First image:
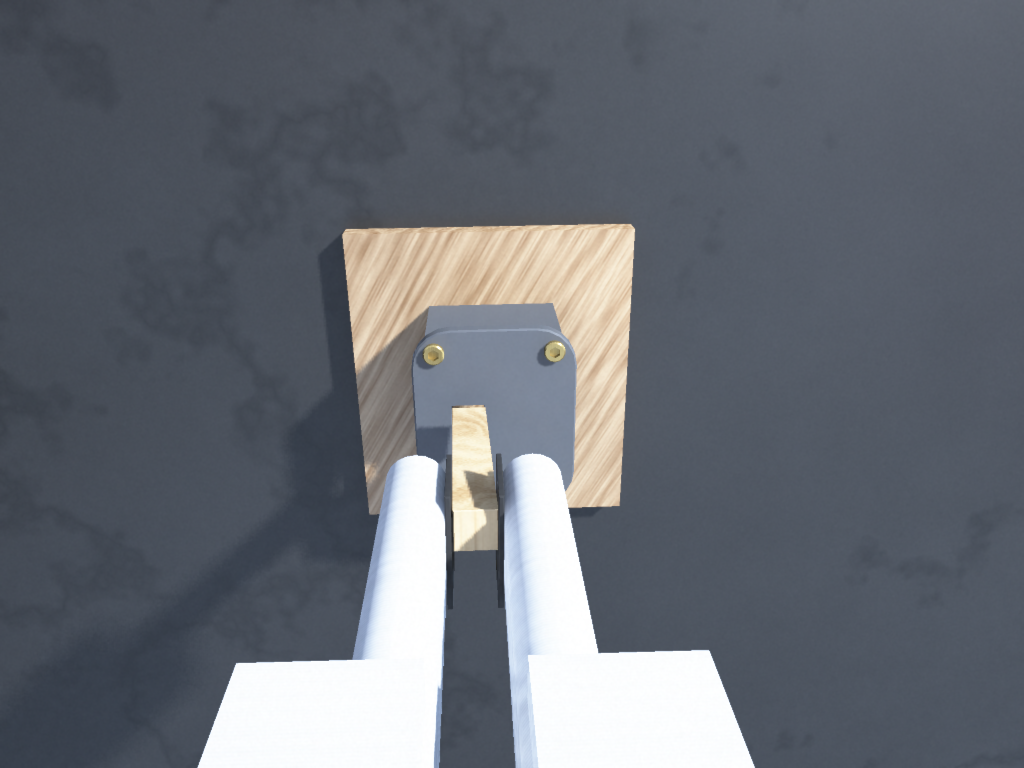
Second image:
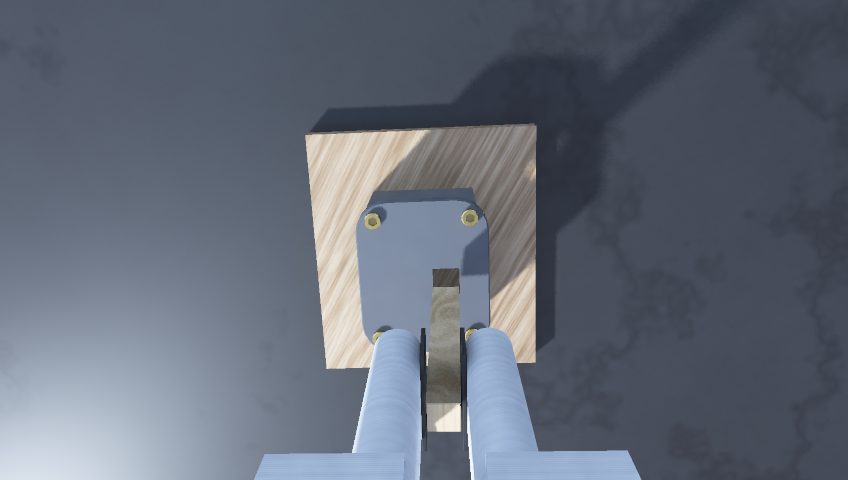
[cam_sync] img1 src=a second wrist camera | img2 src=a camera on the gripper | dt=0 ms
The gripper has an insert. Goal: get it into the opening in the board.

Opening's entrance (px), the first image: (468, 420)
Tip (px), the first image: (469, 422)
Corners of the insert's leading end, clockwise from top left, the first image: (452, 407), (485, 407), (485, 437), (453, 438)
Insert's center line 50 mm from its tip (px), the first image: (475, 518)
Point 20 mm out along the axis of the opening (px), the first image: (467, 460)
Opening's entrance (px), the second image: (446, 281)
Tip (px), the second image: (445, 298)
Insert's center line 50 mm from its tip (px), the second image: (443, 404)
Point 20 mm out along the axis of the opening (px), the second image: (447, 306)
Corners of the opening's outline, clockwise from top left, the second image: (432, 269), (459, 268), (460, 293), (433, 294)
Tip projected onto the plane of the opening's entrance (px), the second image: (445, 289)
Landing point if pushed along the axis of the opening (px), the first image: (469, 410)
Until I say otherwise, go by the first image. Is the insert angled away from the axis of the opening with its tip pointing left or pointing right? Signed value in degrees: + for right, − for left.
-1
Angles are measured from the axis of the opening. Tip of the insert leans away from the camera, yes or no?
Yes
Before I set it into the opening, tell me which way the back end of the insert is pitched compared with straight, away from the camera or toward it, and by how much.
Toward the camera by 7°
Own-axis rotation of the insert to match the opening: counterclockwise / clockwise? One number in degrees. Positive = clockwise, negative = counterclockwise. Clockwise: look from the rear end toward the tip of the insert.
-1
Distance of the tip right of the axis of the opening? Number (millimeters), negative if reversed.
0
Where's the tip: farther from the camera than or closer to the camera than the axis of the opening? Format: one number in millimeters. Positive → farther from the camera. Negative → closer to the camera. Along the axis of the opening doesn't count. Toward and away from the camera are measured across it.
-3
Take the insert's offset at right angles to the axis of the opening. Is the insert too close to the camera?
Yes.
